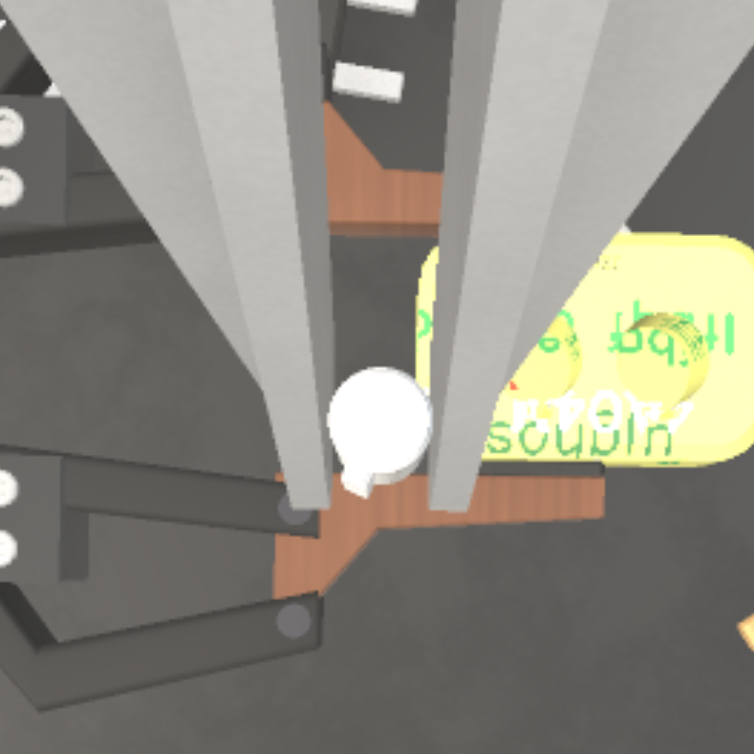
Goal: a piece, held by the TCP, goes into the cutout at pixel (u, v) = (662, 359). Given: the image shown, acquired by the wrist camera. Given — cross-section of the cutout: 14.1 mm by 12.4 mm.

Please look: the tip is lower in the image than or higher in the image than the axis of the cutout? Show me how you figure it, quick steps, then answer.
Tip at x=380, y=440, cutout at x=662, y=359
Gap along the axis ≈ 15.4 mm
Pushed straight in, it lands at x=380, y=449
Its miss has a component of 89.9 px toward the bottom of the picture
Scale that way ≈ 7.65 px/mm
Offset = 89.9 / 7.65 = 11.8 mm
Final answer: Lower
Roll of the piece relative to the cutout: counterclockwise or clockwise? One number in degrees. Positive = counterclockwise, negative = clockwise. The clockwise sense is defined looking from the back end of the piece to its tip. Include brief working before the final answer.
Across its tip, its midline runs from x=344, y=423 to x=417, y=456
Matched to the cutout, that would run from x=340, y=439 to x=420, y=440
So it's rolled about 23° clockwise
Final answer: -23
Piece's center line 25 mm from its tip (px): x=381, y=421
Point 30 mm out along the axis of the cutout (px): x=712, y=325
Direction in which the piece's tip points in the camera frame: [-0.03, 0.00, 1.00]
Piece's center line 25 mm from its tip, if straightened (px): x=381, y=421
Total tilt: 0°
